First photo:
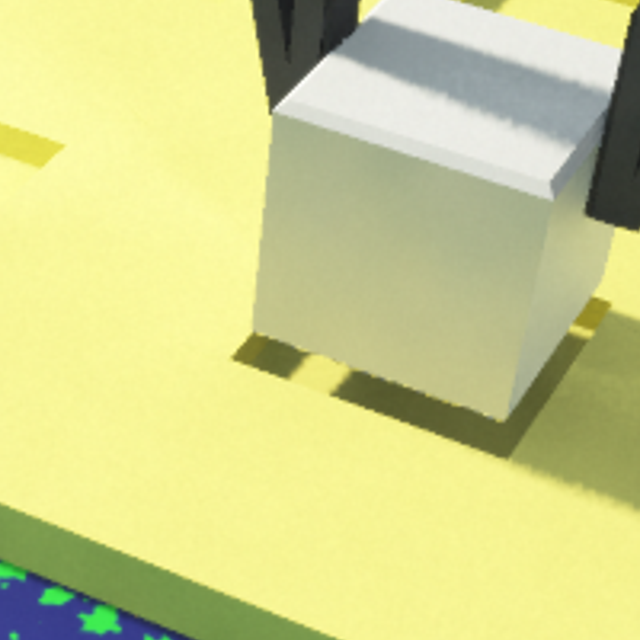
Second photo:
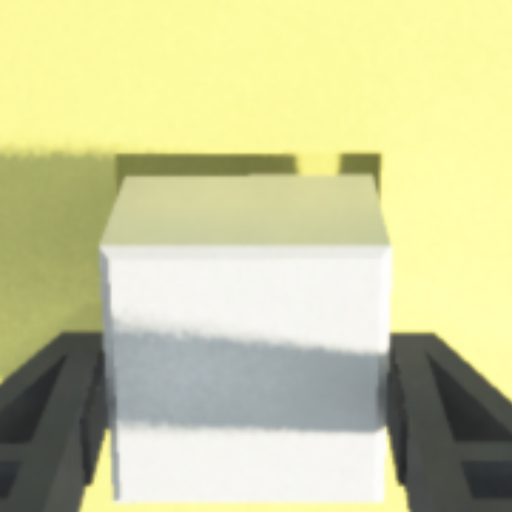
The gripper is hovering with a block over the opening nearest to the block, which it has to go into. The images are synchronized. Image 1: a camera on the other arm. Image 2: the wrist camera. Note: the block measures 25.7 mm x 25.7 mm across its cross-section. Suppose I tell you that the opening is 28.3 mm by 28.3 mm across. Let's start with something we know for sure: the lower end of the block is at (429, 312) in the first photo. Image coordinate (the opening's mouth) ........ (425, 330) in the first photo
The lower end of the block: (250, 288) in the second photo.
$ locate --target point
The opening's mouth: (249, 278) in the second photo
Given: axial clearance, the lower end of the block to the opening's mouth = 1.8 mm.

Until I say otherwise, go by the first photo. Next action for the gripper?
It's lined up and straight, so push it straight in.
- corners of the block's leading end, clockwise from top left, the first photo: (367, 215), (588, 289), (497, 420), (263, 336)
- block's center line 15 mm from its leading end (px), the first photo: (453, 175)
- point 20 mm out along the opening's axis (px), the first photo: (458, 147)
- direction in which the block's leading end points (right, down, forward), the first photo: [-0.04, 0.68, 0.74]
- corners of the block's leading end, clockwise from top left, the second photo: (136, 182), (362, 181), (357, 387), (144, 388)
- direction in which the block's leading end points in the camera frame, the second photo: [0.01, -0.37, 0.93]
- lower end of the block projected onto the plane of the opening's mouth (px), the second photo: (250, 282)
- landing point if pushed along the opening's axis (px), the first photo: (426, 328)

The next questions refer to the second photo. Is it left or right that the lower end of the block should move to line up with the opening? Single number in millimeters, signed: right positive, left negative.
-0.1
